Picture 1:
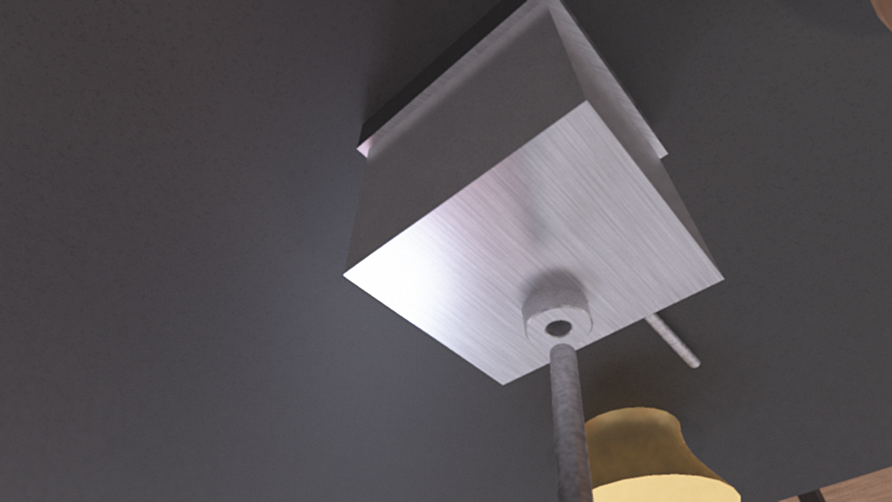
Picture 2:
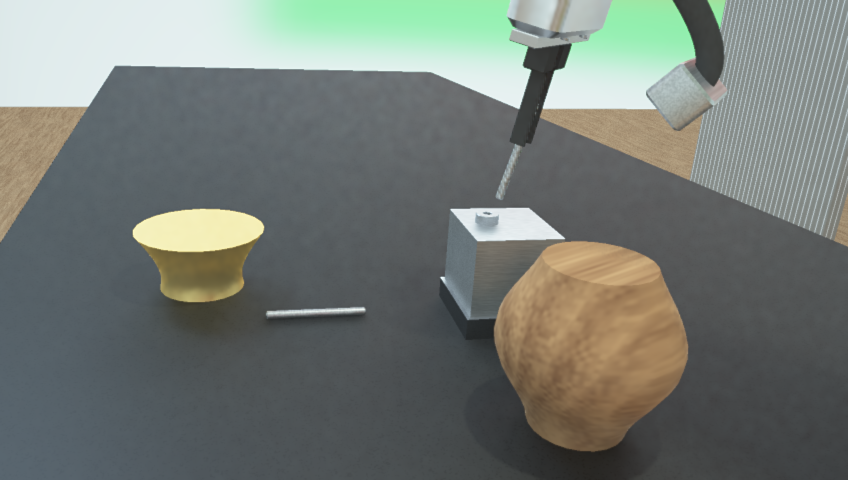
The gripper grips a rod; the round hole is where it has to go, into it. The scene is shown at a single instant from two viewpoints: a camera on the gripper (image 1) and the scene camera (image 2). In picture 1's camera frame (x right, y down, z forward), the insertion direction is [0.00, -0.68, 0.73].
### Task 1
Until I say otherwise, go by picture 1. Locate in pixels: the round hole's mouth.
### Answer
[558, 329]
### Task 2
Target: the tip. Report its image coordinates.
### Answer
[562, 351]
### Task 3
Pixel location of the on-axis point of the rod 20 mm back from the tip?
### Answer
[569, 433]
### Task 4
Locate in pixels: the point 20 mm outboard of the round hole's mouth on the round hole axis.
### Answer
[575, 414]
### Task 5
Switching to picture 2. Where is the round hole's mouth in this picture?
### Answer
[487, 213]
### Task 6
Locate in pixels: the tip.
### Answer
[498, 198]
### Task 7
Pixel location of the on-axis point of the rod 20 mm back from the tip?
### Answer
[510, 167]
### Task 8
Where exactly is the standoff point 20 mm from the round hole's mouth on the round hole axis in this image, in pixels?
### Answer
[490, 181]
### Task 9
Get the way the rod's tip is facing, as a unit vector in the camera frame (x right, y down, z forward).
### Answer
[-0.31, 0.90, 0.32]
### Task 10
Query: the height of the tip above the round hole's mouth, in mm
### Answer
10.0
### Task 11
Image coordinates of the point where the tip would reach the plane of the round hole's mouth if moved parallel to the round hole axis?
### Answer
[497, 214]
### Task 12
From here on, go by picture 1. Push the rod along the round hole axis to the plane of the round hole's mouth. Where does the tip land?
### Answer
[554, 311]
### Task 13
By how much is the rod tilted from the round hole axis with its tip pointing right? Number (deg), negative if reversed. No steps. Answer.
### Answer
+4
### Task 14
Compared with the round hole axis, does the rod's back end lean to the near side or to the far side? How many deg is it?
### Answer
14 degrees to the near side
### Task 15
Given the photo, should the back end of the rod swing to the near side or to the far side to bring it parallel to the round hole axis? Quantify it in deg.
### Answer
14 degrees to the far side
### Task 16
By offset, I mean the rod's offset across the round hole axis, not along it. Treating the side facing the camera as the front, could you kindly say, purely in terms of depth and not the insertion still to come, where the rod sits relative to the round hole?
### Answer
In front of it
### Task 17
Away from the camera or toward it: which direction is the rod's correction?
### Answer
Away from the camera.
